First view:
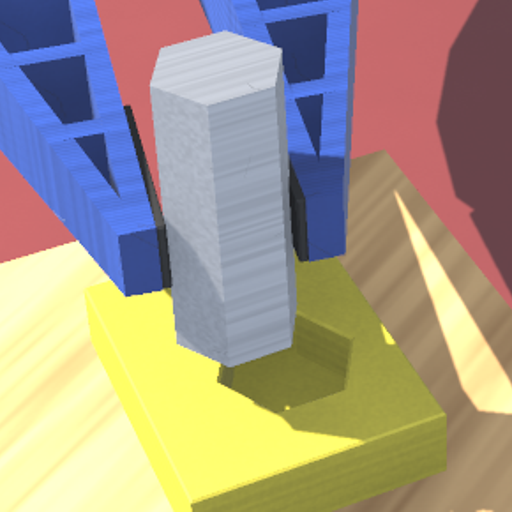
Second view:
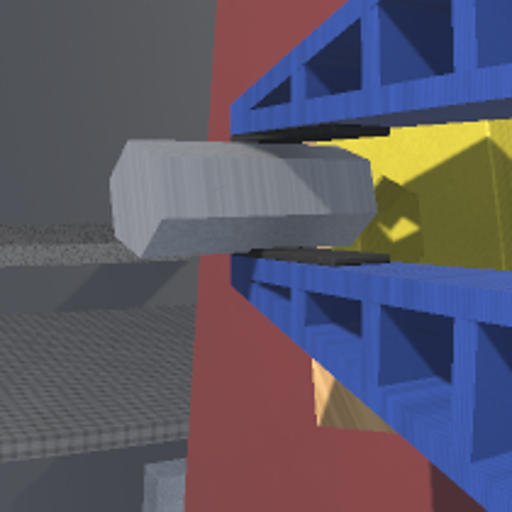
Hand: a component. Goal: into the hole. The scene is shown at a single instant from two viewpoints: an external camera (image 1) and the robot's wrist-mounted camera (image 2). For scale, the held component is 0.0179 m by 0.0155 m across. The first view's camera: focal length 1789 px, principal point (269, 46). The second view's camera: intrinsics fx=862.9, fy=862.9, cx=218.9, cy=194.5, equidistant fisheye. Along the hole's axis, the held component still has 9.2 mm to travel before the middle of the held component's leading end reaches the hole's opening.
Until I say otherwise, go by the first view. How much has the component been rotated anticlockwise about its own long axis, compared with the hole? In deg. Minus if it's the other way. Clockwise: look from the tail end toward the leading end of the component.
2

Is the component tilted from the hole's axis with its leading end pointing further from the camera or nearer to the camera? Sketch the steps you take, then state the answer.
Leading end at (237, 323)
30 mm back along its center line: (222, 140)
If it were straight, that would be at (222, 147)
The difference has a component of 8.0 px further from the camera
At about 4.72 px/mm, that's 8.0 / 4.72 = 1.7 mm
Its tail end leans asin(1.7 / 30) = 3° that way, so its leading end points nearer to the camera
Answer: nearer

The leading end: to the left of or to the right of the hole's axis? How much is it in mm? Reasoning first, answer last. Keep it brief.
Leading end at (237, 323), hole at (285, 359)
Gap along the axis ≈ 9.2 mm
Pushed straight in, it lands at (241, 373)
Its miss has a component of 45.0 px to the left
Scale that way ≈ 7.18 px/mm
Offset = 45.0 / 7.18 = 6.3 mm
Answer: left, 6.3 mm

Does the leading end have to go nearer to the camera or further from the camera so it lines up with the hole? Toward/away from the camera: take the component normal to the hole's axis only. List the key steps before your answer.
The first view: leading end at (237, 323), hole at (285, 359)
The second view: leading end at (344, 195), hole at (387, 231)
Let g be the gap along the axis, d the offset away from the first view's camera, and s the offset to the right in the first view
s ≈ -6.3 mm
In the first view it looks 5.1 mm out along the axis: 0.72 g + 0.69 d + 0.01 s = 5.1
In the second view it looks 7.4 mm out along the axis: 0.76 g - 0.64 d + 0.15 s = 7.4
Solving: g = 9.2 mm, d = -2.1 mm
Answer: further
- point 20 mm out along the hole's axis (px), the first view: (278, 249)
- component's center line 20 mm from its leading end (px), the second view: (250, 196)
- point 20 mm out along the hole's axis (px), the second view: (296, 234)
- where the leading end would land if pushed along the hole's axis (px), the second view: (384, 195)
